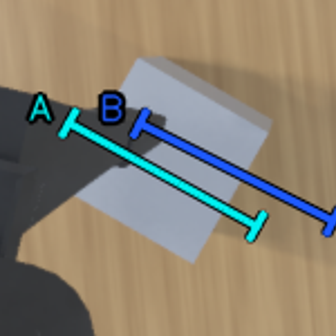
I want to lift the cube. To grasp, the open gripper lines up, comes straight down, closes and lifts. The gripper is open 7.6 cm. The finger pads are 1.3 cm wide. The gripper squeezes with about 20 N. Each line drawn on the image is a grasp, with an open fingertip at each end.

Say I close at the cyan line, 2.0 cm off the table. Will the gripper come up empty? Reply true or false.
false
